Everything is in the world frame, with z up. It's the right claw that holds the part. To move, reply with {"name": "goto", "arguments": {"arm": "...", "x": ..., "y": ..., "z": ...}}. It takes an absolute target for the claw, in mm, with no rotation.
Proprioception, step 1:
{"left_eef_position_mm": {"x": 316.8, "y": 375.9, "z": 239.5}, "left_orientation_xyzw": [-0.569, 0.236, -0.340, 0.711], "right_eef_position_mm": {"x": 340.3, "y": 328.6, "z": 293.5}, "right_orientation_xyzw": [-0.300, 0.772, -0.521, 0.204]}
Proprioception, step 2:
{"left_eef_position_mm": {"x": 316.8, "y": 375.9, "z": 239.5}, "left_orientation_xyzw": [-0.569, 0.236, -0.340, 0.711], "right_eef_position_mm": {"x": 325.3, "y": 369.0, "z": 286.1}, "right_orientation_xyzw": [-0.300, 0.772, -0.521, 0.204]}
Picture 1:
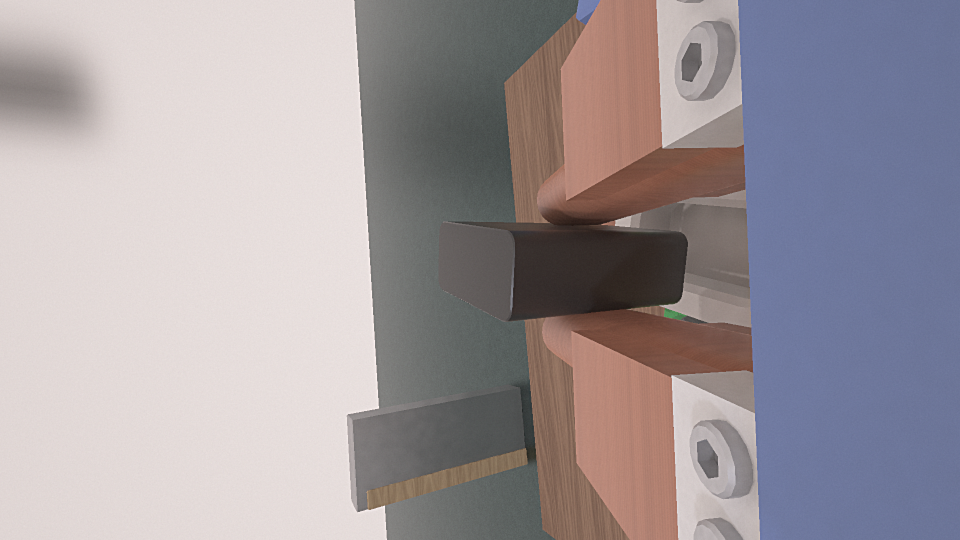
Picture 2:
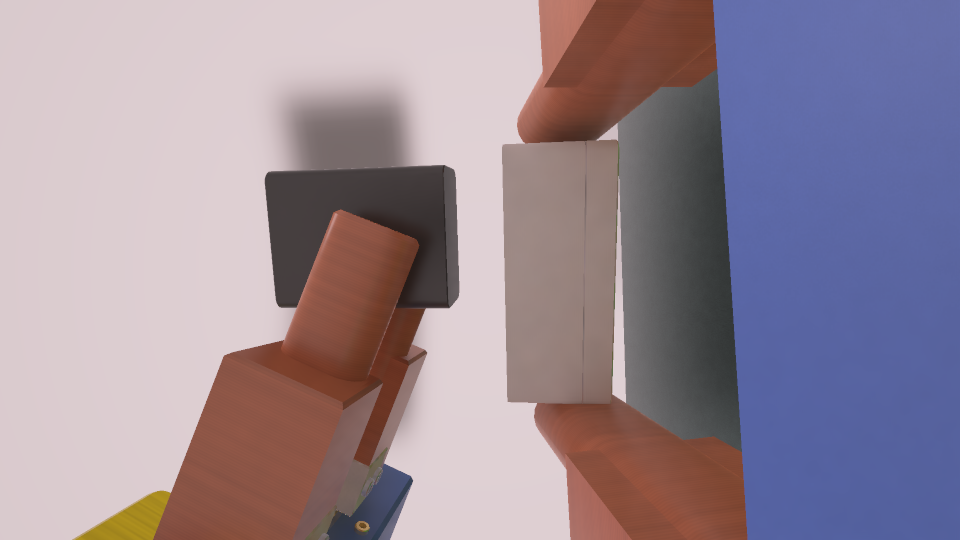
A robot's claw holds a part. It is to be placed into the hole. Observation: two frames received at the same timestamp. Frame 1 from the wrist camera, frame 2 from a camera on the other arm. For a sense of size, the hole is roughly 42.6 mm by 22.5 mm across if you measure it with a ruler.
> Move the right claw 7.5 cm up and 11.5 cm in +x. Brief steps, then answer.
Now at {"x": 325.3, "y": 369.0, "z": 286.1}
Move by {"x": 115.0, "y": 0.0, "z": 75.0}
x: 325.3 + 115.0 = 440.3
y: 369.0 + 0.0 = 369.0
z: 286.1 + 75.0 = 361.1
So: {"name": "goto", "arguments": {"arm": "right", "x": 440.3, "y": 369.0, "z": 361.1}}
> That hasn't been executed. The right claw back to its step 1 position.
{"name": "goto", "arguments": {"arm": "right", "x": 340.3, "y": 328.6, "z": 293.5}}
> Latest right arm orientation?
[-0.300, 0.772, -0.521, 0.204]
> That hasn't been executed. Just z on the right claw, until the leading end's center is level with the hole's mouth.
{"name": "goto", "arguments": {"arm": "right", "x": 325.3, "y": 369.0, "z": 269.9}}
